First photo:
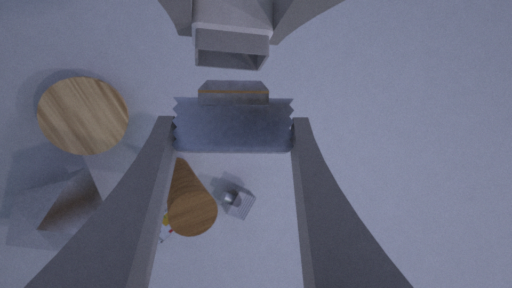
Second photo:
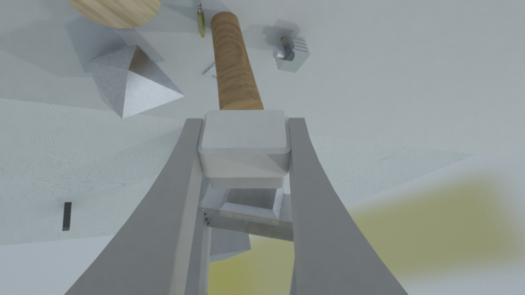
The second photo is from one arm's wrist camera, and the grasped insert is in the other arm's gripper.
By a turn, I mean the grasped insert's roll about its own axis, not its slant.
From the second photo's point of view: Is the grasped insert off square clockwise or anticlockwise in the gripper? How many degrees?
0.0°

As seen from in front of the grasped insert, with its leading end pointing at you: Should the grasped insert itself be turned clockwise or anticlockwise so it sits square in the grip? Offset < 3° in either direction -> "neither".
neither

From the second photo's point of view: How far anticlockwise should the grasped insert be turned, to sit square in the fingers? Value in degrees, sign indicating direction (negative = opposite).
0.0
